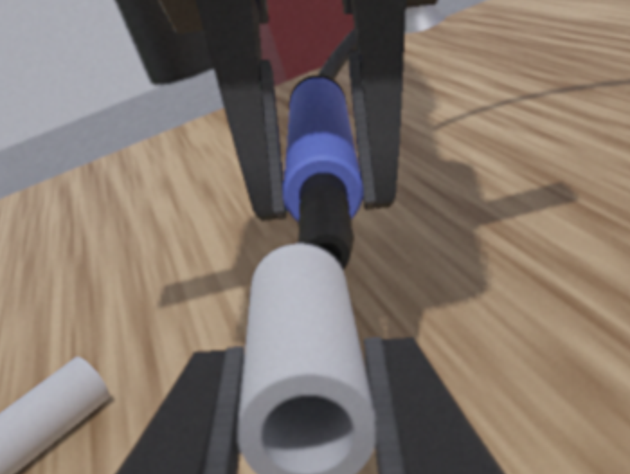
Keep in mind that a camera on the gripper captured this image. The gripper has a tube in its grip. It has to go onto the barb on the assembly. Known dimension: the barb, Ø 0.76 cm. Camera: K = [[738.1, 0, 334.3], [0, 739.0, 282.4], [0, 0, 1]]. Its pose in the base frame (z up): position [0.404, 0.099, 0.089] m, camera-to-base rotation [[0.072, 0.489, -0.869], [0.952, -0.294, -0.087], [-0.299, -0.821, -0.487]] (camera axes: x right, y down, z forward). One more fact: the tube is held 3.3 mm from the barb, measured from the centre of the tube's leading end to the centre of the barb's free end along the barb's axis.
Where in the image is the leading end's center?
(299, 288)

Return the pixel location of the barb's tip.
(327, 255)

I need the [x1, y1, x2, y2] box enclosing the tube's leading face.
[251, 243, 345, 330]

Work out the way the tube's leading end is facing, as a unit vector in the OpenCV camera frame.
[-0.07, -0.38, 0.92]

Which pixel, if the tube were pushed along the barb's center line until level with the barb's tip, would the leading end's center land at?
(299, 276)

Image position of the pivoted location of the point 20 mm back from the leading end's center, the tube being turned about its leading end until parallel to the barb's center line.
(297, 379)

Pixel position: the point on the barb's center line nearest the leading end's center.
(327, 267)

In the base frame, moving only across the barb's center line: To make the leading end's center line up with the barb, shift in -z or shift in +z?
+z

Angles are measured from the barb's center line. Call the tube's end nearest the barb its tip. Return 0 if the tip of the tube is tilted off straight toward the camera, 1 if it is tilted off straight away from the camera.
1

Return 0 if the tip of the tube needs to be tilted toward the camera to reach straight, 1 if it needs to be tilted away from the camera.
0

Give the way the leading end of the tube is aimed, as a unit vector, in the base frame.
[-0.99, -0.03, -0.12]

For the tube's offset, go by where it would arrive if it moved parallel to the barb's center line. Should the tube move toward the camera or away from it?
toward

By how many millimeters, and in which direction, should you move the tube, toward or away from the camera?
3 mm toward the camera

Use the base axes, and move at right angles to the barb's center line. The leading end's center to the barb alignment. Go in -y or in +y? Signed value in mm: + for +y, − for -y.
+4

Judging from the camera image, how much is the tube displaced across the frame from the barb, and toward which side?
4 mm toward the left

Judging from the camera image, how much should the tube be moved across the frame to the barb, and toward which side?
4 mm toward the right

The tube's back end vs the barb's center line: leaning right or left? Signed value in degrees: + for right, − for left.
+1.9

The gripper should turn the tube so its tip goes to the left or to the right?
So the tip goes to the right.

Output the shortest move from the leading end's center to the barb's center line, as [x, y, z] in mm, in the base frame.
[0.0, 4.3, 1.7]

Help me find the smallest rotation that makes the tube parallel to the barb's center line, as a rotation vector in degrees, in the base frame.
[0, 4, -3]
